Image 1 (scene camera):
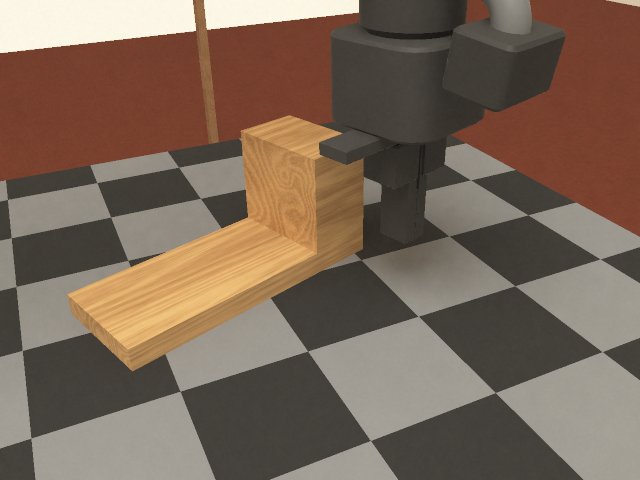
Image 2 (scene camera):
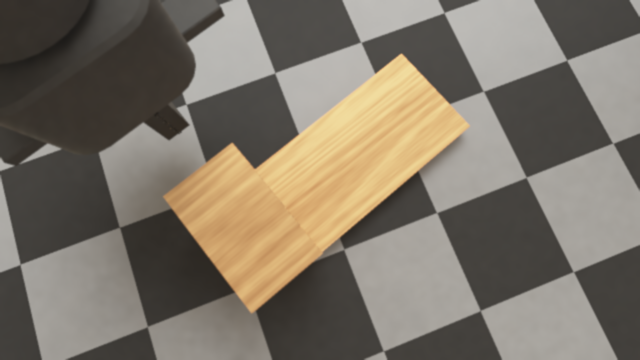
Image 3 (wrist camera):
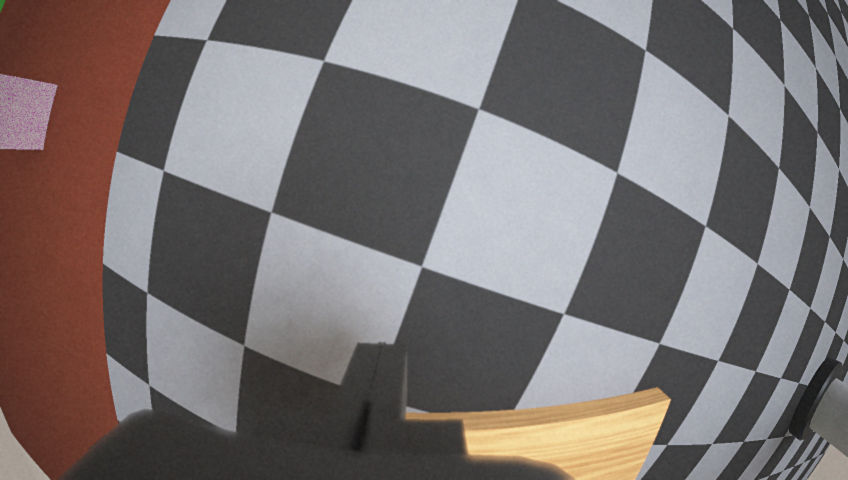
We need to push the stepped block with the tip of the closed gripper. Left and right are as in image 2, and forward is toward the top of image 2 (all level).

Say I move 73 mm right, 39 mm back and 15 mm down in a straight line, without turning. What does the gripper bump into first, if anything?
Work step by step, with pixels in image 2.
Path of the gripper's tip: (171, 122) to (313, 200)
Height above the table: 33 mm to 17 mm
After 36 mm, a finger hits the stepped block at (193, 178).
Answer: The stepped block
